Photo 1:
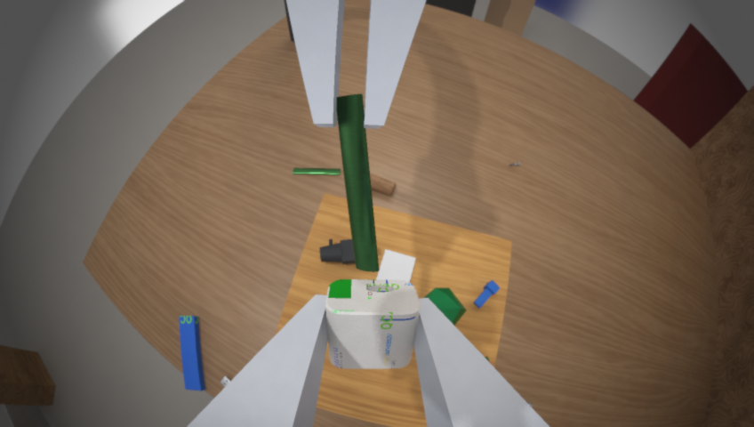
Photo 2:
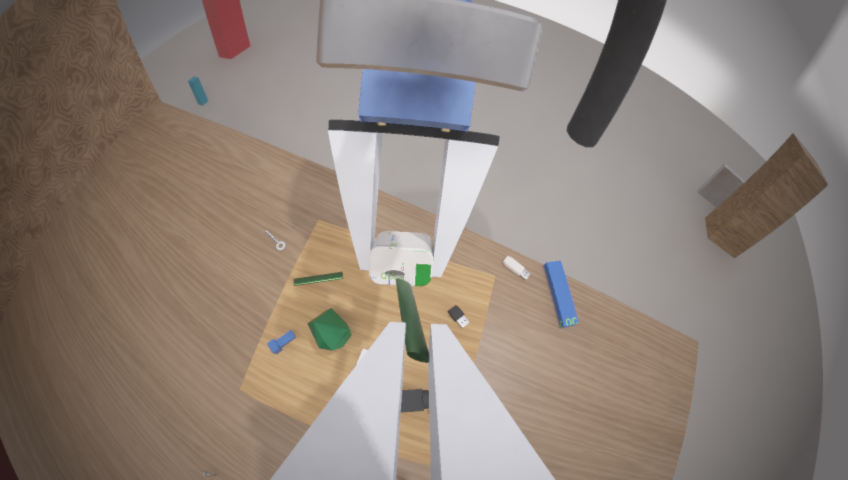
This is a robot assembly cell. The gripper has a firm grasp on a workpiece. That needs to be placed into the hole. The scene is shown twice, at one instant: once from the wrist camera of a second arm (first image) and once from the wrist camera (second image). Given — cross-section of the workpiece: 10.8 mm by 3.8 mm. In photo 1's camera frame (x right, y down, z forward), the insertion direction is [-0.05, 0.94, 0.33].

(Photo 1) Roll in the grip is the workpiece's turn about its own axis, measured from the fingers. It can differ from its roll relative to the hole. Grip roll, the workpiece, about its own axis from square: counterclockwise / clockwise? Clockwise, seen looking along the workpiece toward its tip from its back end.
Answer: Clockwise

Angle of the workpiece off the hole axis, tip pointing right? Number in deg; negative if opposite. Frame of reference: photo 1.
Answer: 8

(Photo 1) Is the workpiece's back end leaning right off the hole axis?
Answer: No

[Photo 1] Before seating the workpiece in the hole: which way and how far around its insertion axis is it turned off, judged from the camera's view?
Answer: clockwise 27°

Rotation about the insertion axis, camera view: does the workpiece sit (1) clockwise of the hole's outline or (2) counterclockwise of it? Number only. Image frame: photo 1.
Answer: 1

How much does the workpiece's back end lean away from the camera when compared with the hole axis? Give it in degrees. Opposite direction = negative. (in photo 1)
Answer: -1

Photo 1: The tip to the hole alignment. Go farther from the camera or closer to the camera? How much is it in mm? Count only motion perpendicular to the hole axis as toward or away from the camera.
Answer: Closer, 0.9 mm

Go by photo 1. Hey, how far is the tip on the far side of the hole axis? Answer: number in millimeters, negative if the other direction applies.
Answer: 0.9

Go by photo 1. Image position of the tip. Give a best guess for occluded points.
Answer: (367, 269)

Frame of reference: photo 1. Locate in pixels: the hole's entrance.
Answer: (380, 288)

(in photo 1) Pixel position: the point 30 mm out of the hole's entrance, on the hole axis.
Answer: (384, 224)

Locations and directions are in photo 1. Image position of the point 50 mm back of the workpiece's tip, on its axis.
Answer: (353, 148)

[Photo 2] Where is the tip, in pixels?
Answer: (403, 283)

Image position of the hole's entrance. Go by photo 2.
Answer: (394, 274)

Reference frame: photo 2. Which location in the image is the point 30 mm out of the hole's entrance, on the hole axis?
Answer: (390, 297)

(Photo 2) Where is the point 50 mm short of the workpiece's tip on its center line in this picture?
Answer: (413, 330)

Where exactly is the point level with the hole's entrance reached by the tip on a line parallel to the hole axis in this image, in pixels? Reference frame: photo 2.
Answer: (404, 276)

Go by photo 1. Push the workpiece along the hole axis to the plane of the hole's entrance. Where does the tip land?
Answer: (366, 286)

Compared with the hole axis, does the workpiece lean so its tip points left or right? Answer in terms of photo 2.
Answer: Left

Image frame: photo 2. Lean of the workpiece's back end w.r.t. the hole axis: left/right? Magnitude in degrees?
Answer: Right, 8°
